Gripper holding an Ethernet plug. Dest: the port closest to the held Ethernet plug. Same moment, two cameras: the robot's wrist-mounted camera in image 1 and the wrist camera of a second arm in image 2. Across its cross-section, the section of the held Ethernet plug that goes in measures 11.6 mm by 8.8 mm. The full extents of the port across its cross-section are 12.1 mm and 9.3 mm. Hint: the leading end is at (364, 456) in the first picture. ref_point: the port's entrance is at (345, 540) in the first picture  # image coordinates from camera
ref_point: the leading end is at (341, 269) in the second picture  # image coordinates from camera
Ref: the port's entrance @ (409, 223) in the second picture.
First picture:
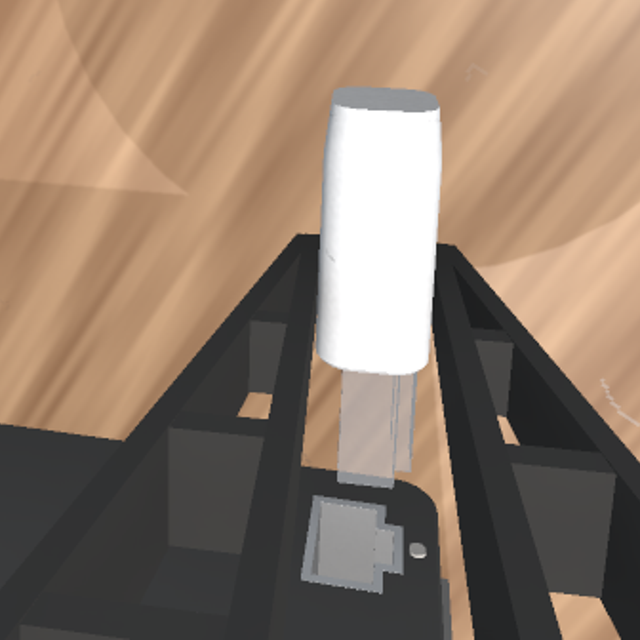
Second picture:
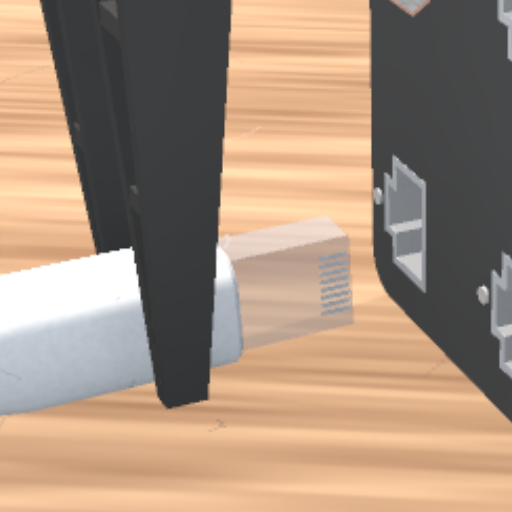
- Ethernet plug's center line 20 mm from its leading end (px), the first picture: (373, 306)
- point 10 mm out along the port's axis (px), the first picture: (349, 467)
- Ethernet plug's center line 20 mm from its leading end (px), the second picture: (181, 305)
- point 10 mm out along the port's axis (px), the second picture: (331, 239)
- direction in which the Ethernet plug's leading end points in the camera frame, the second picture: [0.90, -0.23, 0.38]
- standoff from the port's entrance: 8.2 mm
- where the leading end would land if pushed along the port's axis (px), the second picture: (403, 256)
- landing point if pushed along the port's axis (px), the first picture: (361, 513)
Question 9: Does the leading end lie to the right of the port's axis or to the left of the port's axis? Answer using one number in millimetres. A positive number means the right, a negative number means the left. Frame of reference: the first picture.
1.8
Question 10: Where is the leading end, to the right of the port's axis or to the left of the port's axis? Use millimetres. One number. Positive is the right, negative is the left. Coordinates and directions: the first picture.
1.8
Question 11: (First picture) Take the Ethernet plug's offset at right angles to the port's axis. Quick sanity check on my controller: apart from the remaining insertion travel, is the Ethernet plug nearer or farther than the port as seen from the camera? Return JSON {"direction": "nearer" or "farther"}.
{"direction": "farther"}
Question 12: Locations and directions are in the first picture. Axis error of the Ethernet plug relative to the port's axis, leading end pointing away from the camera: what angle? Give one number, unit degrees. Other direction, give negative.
-1
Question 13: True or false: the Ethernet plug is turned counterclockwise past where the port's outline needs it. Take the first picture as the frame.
True
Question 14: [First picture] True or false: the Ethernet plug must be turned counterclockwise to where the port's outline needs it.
False
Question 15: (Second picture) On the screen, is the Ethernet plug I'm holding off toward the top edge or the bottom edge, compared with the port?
bottom
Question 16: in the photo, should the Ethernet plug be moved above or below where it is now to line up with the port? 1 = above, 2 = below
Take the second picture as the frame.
1
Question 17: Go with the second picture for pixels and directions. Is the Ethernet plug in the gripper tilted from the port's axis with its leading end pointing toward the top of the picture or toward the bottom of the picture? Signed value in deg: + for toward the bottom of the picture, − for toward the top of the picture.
-1
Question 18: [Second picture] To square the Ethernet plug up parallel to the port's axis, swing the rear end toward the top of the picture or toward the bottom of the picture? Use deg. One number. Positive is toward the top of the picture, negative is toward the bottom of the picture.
1
